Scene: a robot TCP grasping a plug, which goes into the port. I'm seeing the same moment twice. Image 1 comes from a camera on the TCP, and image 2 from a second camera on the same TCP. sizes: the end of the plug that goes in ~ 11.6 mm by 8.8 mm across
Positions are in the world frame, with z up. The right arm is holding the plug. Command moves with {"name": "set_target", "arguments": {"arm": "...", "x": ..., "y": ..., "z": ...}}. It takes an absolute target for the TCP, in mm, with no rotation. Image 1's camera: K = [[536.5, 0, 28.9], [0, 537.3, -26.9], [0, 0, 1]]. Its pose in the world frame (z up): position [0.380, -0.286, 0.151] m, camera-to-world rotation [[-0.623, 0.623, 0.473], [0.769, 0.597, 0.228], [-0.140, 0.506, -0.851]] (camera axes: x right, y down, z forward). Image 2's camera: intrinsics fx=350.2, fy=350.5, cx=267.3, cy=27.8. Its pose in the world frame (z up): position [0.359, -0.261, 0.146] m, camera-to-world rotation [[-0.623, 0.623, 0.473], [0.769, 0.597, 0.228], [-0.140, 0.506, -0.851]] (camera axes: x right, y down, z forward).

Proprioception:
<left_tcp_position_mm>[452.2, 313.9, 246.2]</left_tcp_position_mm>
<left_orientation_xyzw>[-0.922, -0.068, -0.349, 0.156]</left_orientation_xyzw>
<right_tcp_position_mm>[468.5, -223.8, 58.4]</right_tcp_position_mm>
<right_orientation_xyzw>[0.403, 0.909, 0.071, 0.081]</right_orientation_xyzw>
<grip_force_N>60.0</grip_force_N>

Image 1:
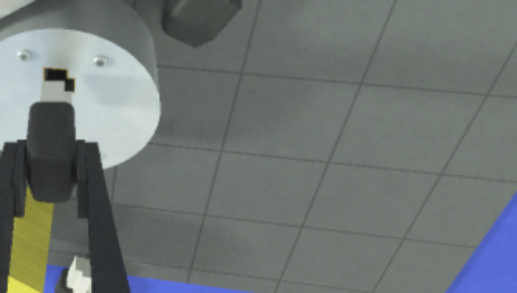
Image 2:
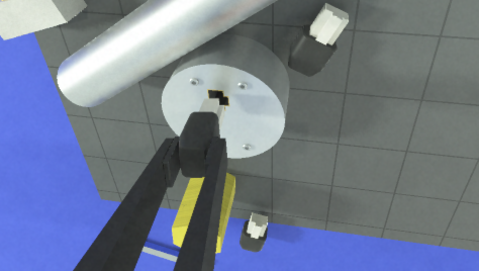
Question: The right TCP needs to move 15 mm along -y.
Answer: {"name": "set_target", "arguments": {"arm": "right", "x": 468.5, "y": -238.8, "z": 58.4}}
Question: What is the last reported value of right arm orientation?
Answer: [0.403, 0.909, 0.071, 0.081]
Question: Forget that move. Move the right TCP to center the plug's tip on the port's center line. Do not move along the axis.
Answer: {"name": "set_target", "arguments": {"arm": "right", "x": 468.7, "y": -223.6, "z": 58.4}}
